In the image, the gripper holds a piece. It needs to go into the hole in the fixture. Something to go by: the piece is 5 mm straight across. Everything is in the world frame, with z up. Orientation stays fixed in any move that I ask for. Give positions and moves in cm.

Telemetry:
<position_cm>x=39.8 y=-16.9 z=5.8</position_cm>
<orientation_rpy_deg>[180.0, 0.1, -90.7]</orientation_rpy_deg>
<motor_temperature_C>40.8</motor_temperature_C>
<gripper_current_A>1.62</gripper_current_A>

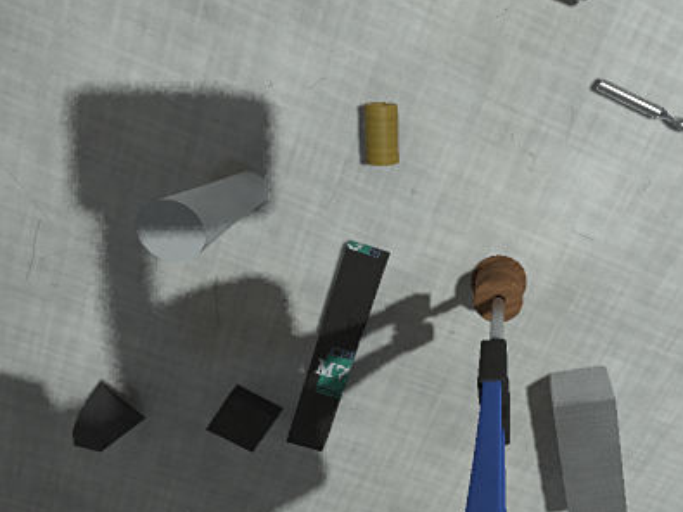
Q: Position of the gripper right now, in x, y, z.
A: x=39.8 y=-16.9 z=5.8
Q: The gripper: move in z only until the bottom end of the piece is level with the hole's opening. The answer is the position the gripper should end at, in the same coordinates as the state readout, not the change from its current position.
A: x=39.8 y=-16.9 z=5.7
